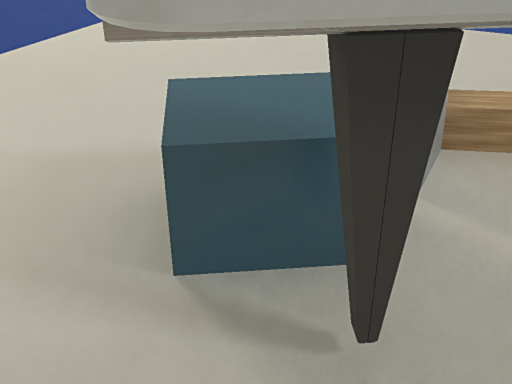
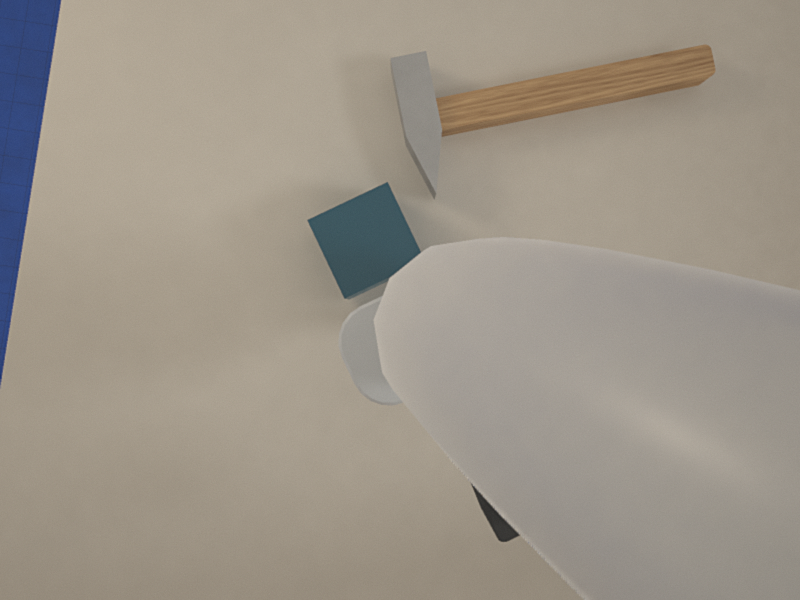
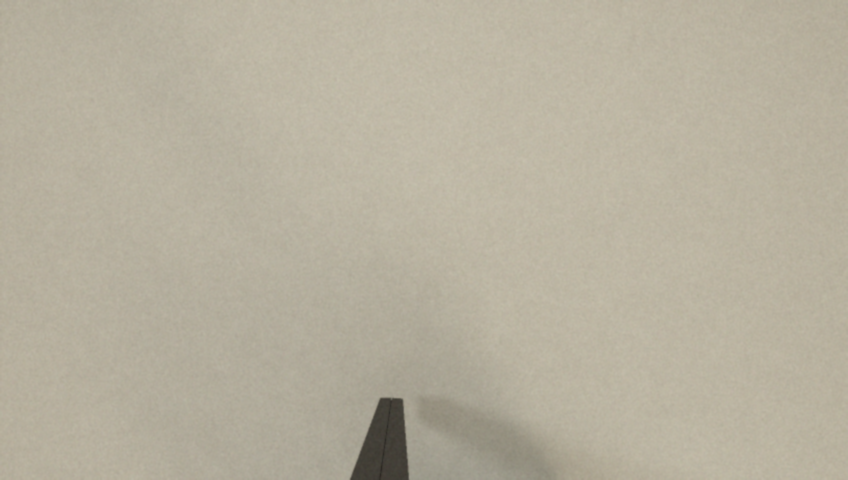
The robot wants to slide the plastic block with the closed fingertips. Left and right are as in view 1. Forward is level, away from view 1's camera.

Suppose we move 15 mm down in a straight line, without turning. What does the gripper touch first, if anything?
The table
